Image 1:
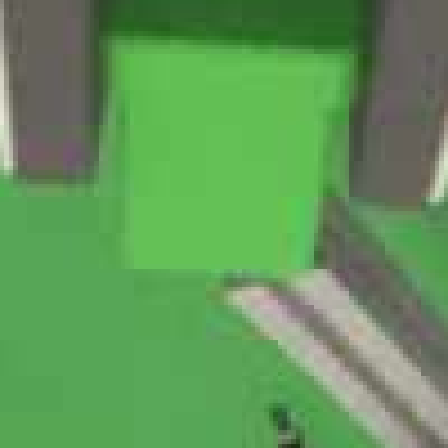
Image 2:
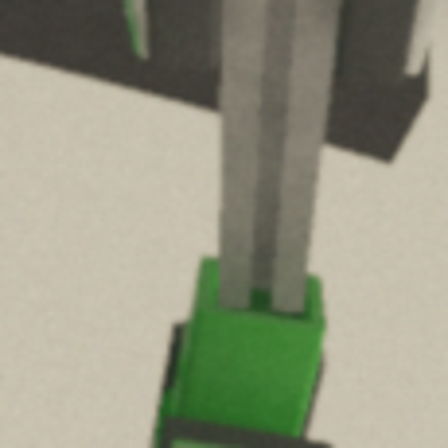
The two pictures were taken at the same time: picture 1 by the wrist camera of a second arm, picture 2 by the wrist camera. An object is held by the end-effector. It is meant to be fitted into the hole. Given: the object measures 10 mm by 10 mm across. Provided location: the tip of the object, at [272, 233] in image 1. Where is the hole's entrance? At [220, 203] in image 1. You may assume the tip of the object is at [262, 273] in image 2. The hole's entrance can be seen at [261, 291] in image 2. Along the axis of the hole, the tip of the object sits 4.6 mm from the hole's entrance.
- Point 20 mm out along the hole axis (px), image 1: [211, 339]
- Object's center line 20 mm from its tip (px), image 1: [363, 329]
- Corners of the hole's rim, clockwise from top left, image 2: [219, 264], [303, 279], [306, 319], [217, 303]
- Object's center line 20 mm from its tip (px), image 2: [269, 171]
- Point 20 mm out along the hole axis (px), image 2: [295, 142]
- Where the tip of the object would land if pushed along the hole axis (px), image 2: [255, 307]
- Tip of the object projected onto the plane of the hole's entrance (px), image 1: [276, 199]

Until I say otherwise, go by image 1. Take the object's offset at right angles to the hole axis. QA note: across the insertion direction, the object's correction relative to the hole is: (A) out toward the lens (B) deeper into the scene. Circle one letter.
A

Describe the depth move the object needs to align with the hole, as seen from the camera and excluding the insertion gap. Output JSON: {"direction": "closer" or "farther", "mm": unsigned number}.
{"direction": "closer", "mm": 1.0}

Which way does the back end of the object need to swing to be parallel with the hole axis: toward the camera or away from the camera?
Toward

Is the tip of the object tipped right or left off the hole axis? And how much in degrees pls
31 degrees left

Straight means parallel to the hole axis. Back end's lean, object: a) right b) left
a

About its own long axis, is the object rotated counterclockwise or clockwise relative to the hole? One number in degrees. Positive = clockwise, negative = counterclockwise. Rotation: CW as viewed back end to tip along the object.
0

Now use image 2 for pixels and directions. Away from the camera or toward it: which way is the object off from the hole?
toward

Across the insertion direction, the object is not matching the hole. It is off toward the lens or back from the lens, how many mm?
Toward the lens, 4.9 mm.
